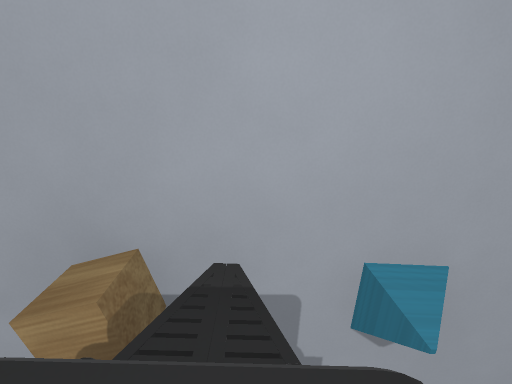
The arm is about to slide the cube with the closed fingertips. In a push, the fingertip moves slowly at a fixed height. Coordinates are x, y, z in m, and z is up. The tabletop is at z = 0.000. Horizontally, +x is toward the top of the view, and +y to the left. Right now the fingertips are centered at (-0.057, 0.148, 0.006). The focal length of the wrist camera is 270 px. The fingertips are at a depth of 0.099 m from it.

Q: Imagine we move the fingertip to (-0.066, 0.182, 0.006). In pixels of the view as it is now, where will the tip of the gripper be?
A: (138, 291)

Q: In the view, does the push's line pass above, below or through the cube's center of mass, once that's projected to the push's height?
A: Through it

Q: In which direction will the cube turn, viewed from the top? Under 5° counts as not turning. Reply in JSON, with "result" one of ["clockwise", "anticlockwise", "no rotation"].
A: {"result": "no rotation"}
